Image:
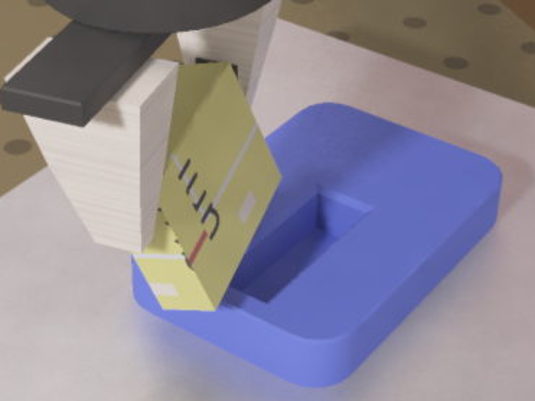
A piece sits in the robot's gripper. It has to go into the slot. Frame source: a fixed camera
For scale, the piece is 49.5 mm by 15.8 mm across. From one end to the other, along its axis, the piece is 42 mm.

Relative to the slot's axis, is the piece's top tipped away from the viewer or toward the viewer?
Toward

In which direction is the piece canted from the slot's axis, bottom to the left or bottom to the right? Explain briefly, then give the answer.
Bottom at [225, 242]
30 mm back along its center line: [182, 159]
If it were straight, that would be at [226, 148]
The difference has a component of 43.3 px to the left
At about 3.94 px/mm, that's 43.3 / 3.94 = 11.0 mm
Its top leans asin(11.0 / 30) = 22° that way, so its bottom points to the right
Final answer: Right

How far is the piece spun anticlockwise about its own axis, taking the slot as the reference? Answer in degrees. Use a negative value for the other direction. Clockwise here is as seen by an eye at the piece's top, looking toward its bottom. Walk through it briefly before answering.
Across its bottom, its midline runs from [202, 242] to [248, 242]
Matched to the slot, that would run from [205, 238] to [246, 247]
So it's rolled about 13° anticlockwise
Final answer: +13

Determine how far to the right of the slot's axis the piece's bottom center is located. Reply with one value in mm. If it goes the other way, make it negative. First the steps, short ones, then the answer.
Bottom at [225, 242], slot at [293, 240]
Gap along the axis ≈ 9.1 mm
Pushed straight in, it lands at [225, 269]
Its miss has a component of 67.5 px to the left
Scale that way ≈ 3.66 px/mm
Offset = 67.5 / 3.66 = 18.4 mm
Final answer: -18.4

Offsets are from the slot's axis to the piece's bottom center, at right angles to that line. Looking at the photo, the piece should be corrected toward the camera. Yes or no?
No

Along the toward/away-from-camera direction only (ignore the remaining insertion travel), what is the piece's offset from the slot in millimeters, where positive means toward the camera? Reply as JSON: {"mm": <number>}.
{"mm": 14.1}

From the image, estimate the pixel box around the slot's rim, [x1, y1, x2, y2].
[215, 188, 366, 298]

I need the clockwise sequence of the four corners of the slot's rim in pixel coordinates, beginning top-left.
[215, 274], [317, 188], [366, 208], [266, 298]

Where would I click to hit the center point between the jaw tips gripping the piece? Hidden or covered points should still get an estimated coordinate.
[177, 176]

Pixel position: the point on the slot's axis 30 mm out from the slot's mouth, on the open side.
[297, 150]

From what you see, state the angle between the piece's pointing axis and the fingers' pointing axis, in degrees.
19

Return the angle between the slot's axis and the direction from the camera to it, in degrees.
53

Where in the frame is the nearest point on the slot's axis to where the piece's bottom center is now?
[294, 213]

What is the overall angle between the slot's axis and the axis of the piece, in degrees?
22
